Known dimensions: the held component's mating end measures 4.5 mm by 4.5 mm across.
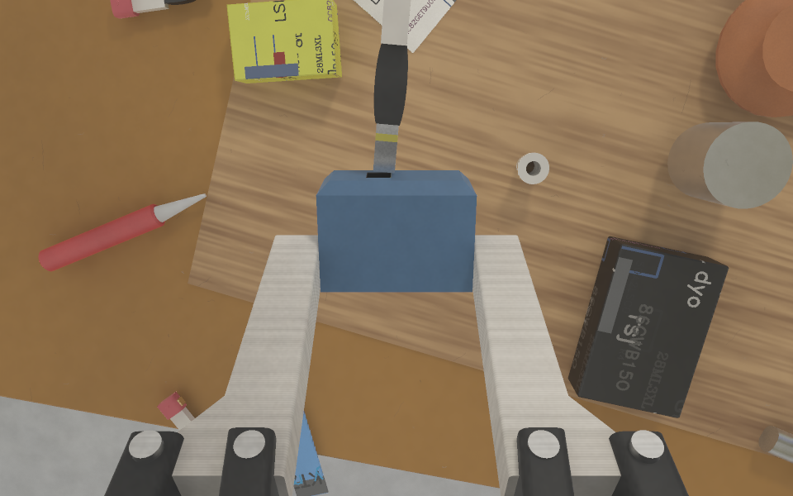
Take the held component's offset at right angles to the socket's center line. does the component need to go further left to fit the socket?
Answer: yes
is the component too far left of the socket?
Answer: no
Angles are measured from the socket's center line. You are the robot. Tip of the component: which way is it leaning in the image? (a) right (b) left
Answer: b
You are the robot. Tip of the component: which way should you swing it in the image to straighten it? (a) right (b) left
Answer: a
